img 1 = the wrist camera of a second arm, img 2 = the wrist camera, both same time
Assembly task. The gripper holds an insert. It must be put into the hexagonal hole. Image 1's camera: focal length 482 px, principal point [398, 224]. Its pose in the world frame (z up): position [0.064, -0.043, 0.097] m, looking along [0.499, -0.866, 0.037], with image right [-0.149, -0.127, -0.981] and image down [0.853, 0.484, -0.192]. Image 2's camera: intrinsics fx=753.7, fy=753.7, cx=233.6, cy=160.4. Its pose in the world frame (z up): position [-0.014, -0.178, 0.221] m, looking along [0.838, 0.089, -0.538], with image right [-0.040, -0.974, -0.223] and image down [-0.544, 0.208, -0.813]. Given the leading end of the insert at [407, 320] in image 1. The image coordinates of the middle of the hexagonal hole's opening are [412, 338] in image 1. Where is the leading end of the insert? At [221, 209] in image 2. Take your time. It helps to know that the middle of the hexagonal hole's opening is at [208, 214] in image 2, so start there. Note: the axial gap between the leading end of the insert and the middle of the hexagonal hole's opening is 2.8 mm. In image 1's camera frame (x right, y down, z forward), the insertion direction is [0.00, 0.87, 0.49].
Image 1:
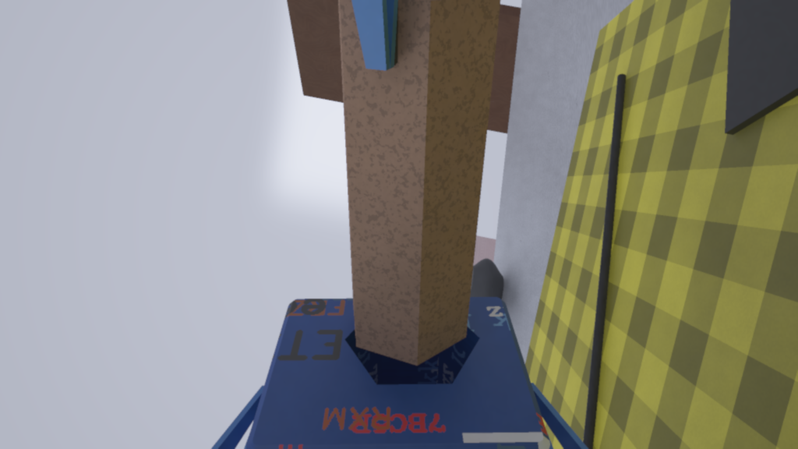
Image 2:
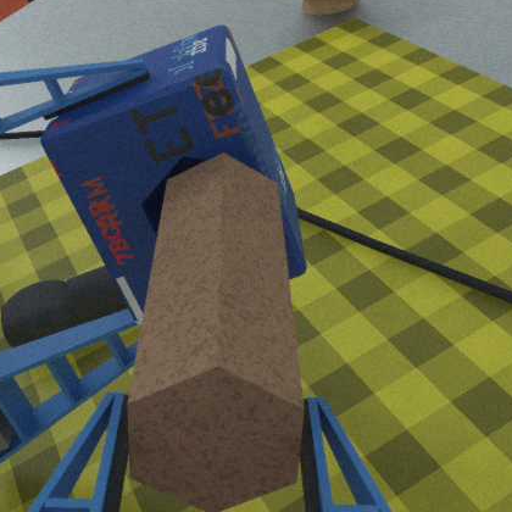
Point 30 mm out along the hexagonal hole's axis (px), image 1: [413, 251]
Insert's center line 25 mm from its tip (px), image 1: [408, 249]
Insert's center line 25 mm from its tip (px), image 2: [220, 256]
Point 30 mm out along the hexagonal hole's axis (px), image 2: [205, 270]
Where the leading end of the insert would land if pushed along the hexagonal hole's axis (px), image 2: [221, 205]
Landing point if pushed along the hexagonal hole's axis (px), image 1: [407, 327]
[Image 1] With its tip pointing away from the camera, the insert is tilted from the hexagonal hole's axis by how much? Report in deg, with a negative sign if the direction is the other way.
1
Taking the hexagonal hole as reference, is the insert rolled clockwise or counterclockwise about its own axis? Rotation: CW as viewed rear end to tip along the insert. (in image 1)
Clockwise
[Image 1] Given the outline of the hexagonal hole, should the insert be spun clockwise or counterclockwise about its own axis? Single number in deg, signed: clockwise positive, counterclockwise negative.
-23
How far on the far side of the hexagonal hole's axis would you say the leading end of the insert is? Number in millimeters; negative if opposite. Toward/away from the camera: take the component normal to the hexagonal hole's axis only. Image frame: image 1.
4.7
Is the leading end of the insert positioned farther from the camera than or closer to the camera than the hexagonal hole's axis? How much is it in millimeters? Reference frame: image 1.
4.7 mm farther
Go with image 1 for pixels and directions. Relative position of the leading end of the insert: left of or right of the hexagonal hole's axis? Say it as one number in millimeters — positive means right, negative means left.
-1.5
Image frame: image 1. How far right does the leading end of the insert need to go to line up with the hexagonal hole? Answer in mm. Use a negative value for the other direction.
1.5
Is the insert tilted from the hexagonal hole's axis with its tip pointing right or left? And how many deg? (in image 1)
1 deg left
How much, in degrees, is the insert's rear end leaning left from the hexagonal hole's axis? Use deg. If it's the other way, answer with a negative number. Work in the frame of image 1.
-1
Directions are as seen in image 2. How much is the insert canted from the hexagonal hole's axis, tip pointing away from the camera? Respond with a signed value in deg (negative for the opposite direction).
-1
